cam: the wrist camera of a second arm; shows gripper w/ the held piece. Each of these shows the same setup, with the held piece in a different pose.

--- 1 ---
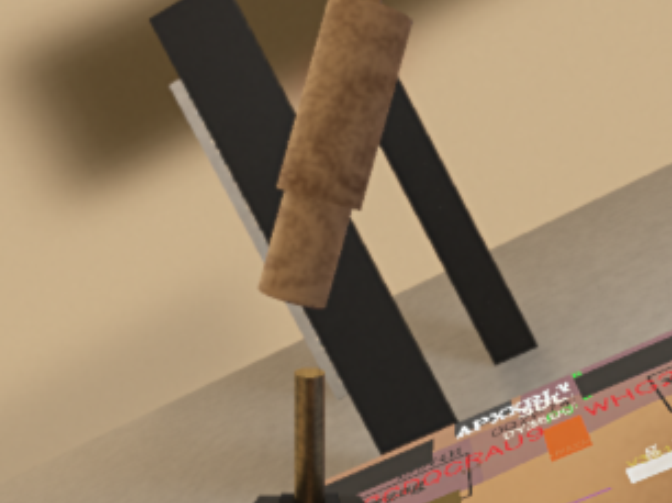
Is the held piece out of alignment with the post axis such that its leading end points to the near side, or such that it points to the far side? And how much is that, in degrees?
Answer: 5 deg to the near side

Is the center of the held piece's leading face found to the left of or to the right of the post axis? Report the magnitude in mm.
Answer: 3 mm left
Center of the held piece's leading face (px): (291, 298)
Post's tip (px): (309, 372)

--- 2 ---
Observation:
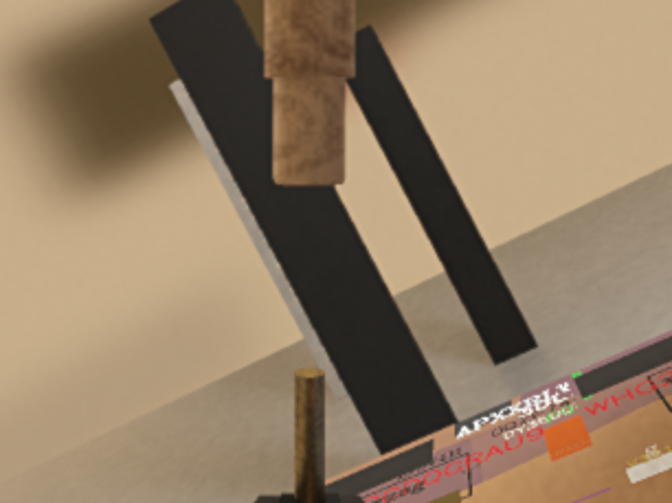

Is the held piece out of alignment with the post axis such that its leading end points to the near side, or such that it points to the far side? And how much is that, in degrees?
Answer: 0 deg

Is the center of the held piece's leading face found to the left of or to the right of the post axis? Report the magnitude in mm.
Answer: 0 mm
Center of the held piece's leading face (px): (309, 183)
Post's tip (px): (309, 372)

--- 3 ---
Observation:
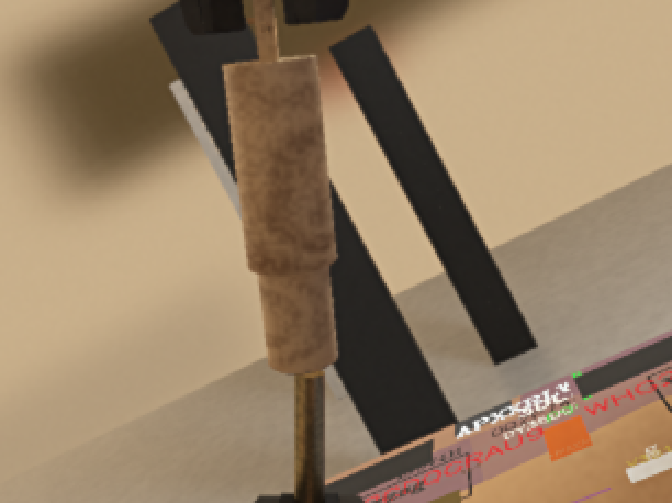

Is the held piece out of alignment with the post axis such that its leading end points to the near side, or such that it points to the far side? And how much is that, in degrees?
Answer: 6 deg to the far side

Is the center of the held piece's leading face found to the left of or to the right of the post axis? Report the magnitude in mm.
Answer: 1 mm left
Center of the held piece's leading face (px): (303, 359)
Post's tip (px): (309, 372)

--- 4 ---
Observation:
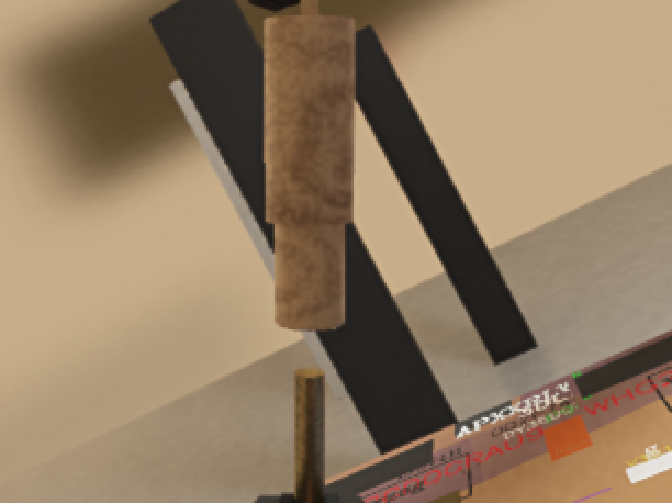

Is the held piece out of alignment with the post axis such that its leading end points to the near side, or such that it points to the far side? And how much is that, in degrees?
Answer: 0 deg

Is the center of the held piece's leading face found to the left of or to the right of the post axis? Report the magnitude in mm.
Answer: 0 mm
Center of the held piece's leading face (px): (309, 322)
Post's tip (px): (309, 372)

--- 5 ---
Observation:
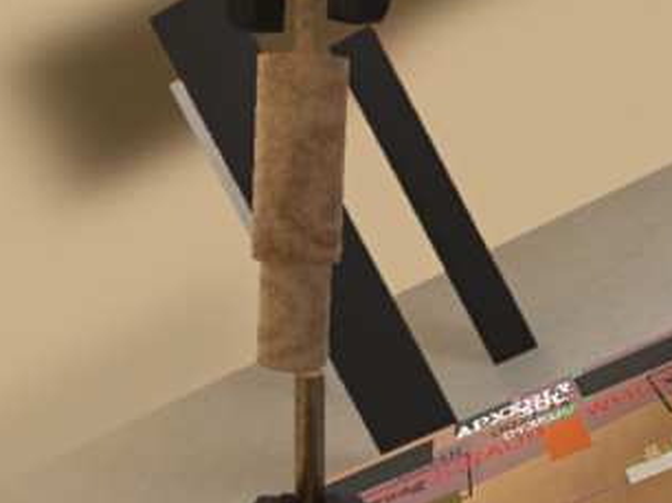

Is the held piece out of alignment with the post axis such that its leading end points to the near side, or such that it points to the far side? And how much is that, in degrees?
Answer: 1 deg to the near side

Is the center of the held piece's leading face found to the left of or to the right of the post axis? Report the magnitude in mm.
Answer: 3 mm left
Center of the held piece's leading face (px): (291, 362)
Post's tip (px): (309, 372)

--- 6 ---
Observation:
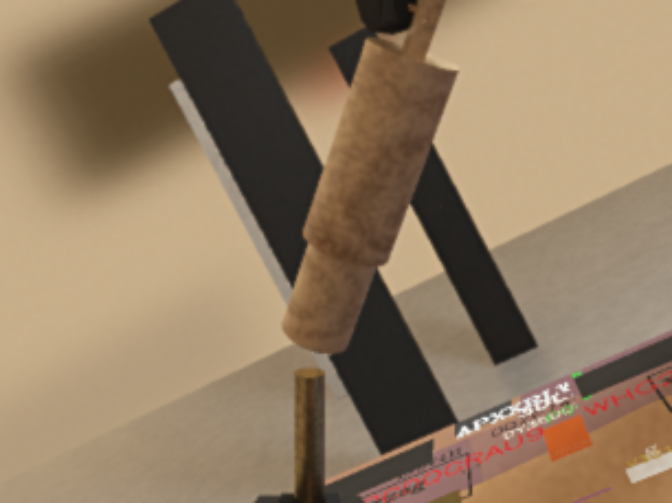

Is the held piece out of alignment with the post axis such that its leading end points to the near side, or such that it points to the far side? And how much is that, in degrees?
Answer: 13 deg to the far side

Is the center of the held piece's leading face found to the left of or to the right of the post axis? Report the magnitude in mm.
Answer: 1 mm right
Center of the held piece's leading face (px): (314, 335)
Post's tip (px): (309, 372)

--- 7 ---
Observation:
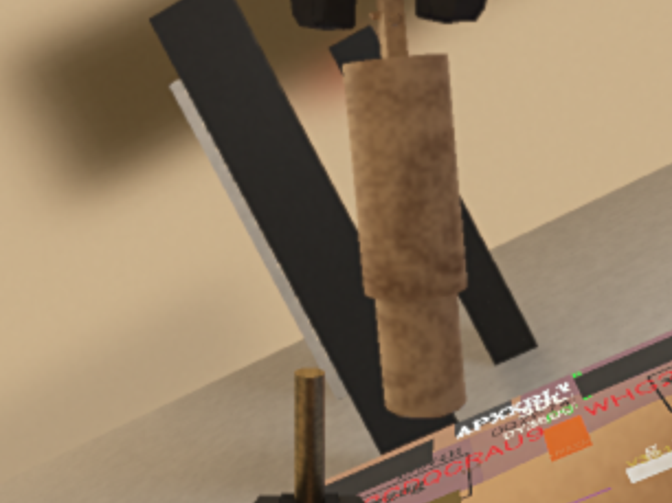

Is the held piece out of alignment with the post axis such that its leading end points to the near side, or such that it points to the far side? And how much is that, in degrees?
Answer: 1 deg to the far side

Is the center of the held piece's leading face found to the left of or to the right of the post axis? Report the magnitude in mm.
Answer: 18 mm right
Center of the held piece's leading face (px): (425, 403)
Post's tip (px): (309, 372)

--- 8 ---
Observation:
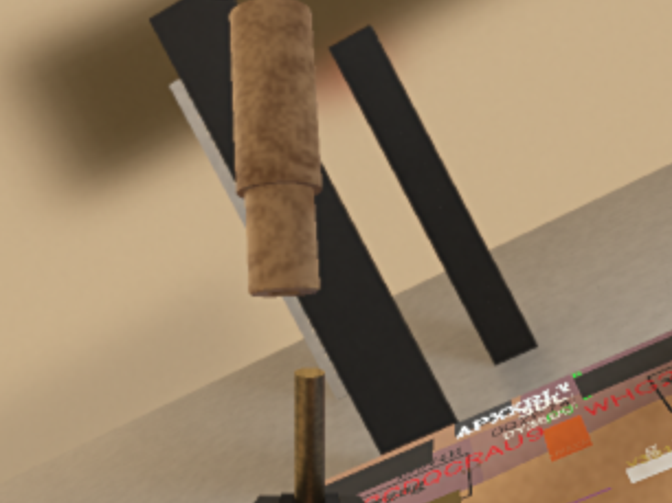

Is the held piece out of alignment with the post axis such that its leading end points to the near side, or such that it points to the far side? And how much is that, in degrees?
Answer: 19 deg to the near side

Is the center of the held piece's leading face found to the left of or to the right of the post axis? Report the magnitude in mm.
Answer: 4 mm left
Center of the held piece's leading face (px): (284, 293)
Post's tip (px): (309, 372)
